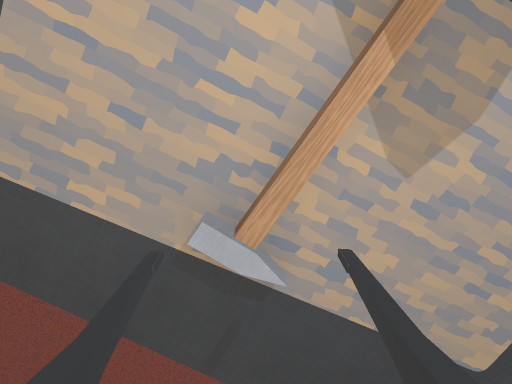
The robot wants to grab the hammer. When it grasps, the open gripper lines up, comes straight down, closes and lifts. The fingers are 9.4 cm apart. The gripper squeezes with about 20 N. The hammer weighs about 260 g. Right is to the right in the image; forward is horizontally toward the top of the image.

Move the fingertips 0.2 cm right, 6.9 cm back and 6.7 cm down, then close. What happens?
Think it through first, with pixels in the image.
Open fingertips: (197, 286) and (309, 285)
Their height above the table: 0.4 cm
Way in: clear.
Between the pads: nothing. They close 0.9 cm to the side of it.
Answer: The fingers miss it, and close on air.
